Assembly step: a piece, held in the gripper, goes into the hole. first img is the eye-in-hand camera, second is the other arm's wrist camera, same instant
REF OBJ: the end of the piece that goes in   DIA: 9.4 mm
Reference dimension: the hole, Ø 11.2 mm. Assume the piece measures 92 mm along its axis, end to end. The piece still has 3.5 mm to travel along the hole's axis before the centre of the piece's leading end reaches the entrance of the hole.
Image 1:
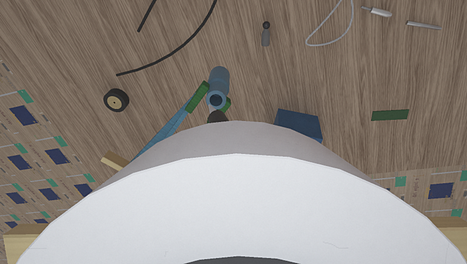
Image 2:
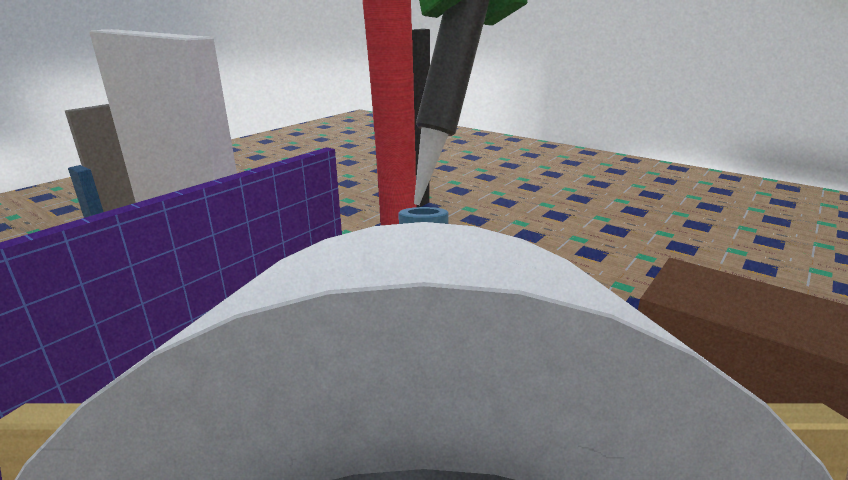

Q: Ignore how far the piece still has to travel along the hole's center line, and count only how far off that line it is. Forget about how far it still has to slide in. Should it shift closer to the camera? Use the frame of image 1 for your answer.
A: Yes
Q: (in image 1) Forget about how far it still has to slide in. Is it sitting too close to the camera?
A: No
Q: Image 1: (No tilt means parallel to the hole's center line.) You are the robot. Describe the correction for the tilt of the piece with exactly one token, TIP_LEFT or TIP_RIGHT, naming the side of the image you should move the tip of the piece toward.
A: TIP_RIGHT
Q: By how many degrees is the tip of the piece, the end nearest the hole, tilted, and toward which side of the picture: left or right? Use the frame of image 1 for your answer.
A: 17° to the left
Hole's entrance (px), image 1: (215,100)
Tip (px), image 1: (209,105)
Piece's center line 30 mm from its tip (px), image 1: (217,120)
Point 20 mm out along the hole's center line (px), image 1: (214,109)
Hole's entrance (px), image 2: (423,211)
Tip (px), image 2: (416,204)
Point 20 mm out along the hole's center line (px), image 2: (423,154)
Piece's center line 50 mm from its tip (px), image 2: (453,57)
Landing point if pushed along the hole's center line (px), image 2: (416,214)
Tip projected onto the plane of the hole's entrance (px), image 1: (209,103)
